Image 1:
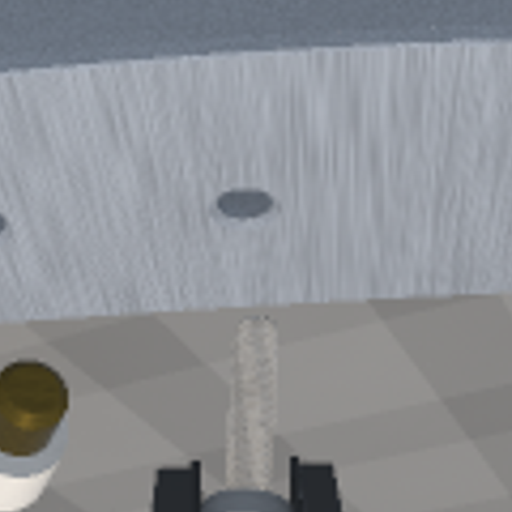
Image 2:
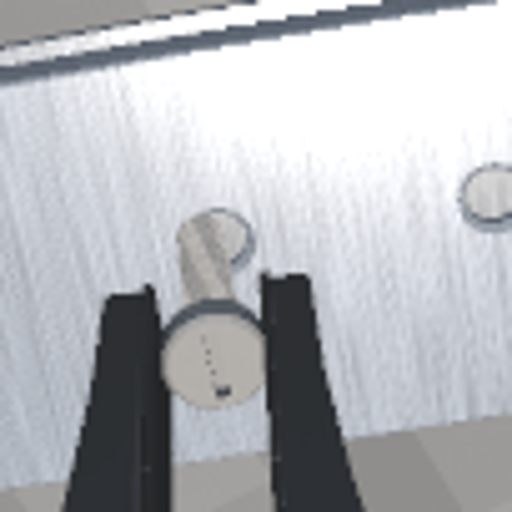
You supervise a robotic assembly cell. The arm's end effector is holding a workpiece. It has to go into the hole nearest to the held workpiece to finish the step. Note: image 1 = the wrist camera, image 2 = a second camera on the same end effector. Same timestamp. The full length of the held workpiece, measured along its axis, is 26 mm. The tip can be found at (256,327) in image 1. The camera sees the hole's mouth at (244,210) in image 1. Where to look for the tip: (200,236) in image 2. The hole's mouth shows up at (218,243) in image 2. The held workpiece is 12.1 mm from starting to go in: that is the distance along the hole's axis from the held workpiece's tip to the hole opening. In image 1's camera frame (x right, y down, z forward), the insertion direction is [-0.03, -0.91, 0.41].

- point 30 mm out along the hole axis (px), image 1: (254,453)
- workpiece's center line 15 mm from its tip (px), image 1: (250,445)
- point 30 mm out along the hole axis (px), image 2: (211,366)
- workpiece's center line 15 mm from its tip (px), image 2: (209,306)
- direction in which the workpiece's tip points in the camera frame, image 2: [-0.05, -0.45, 0.89]
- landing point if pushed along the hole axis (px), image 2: (204,195)
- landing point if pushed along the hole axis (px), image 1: (252,237)
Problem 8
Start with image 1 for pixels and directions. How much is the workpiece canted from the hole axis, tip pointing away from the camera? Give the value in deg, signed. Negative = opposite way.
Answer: 4
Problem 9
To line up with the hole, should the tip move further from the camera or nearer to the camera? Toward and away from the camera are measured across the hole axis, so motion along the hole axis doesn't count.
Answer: nearer
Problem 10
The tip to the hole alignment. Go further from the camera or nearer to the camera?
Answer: nearer
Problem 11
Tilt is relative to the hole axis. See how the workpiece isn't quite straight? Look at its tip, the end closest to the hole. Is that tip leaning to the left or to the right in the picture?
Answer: Right
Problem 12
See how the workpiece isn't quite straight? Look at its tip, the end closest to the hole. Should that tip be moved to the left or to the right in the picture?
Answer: Left
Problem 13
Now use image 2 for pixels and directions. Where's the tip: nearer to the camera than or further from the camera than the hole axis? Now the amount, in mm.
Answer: 5 mm nearer
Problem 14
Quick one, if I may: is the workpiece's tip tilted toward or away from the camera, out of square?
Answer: Toward
